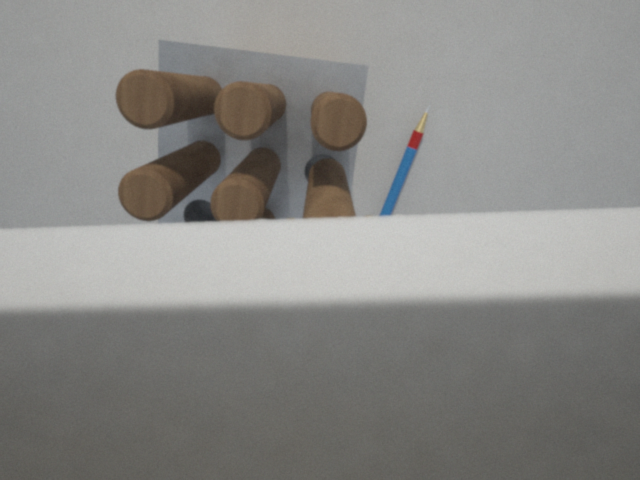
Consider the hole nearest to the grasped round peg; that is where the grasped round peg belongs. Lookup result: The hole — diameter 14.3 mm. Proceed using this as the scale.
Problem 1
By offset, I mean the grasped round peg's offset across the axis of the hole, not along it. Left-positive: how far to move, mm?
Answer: 1.8 mm
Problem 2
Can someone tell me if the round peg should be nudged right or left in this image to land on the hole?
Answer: It should be nudged left.
